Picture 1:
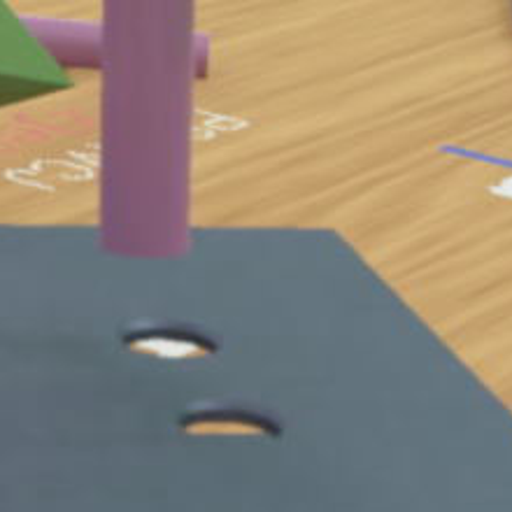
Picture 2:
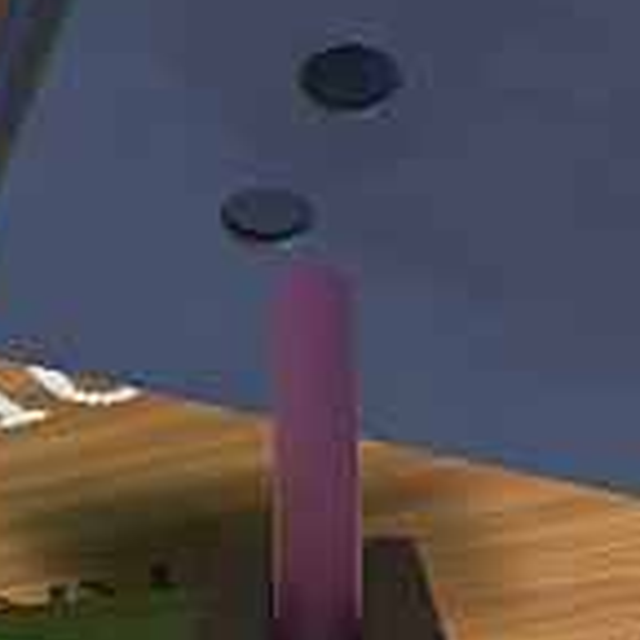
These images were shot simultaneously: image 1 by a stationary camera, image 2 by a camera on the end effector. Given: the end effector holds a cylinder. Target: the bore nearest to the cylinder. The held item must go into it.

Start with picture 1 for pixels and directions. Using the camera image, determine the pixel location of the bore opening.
[169, 337]
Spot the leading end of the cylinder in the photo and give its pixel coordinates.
[143, 247]
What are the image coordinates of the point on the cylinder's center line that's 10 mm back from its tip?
[146, 123]
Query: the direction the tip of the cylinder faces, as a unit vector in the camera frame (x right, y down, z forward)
[-0.06, 0.95, 0.32]
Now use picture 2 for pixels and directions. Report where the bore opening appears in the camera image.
[267, 219]
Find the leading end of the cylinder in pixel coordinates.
[314, 289]
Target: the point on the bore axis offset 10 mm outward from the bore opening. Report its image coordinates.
[266, 309]
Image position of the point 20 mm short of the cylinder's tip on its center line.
[316, 492]
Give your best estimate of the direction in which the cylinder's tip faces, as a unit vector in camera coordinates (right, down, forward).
[-0.01, -0.93, 0.36]
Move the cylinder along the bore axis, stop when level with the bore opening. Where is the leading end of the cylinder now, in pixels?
[313, 212]
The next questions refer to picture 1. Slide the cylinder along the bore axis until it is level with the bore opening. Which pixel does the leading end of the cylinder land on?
[135, 348]
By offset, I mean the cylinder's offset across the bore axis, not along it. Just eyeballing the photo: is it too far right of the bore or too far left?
It's too far left.
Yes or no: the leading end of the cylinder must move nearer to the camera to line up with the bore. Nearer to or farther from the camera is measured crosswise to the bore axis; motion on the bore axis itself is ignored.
No
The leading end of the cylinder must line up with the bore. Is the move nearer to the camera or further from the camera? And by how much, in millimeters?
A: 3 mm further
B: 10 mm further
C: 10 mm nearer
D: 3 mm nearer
A
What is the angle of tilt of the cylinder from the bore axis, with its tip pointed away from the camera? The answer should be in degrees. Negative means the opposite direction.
-4
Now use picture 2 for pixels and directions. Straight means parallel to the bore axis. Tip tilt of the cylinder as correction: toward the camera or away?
As correction, the tip should be tilted 5° away from the camera.
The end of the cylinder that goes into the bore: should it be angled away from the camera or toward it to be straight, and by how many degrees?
Away from the camera, 5°
